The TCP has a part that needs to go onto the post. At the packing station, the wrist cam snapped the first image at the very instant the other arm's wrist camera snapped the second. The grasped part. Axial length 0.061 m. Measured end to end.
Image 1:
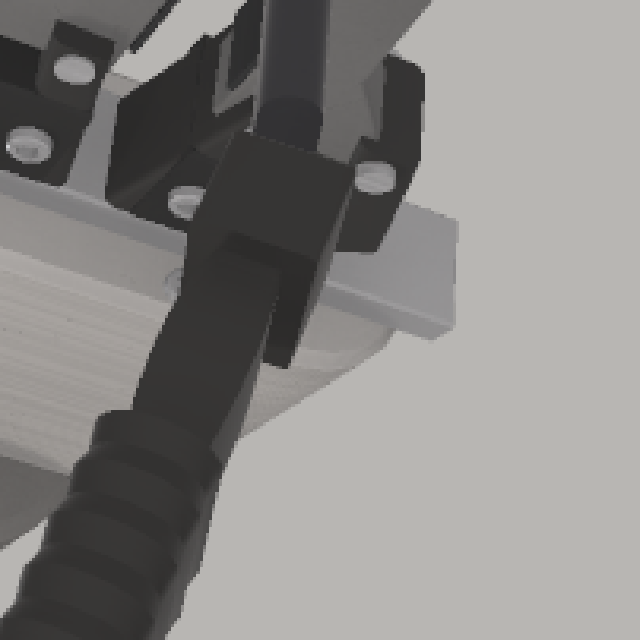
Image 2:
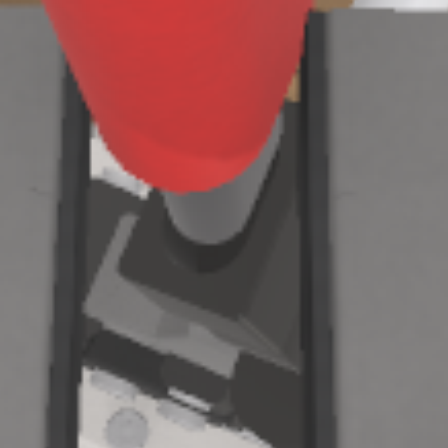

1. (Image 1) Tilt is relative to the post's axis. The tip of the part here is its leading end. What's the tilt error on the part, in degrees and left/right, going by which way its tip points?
15° right
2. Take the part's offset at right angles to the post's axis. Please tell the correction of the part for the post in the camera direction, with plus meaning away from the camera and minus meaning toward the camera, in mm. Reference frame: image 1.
-0.8 mm
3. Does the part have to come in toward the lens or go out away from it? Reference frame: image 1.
in
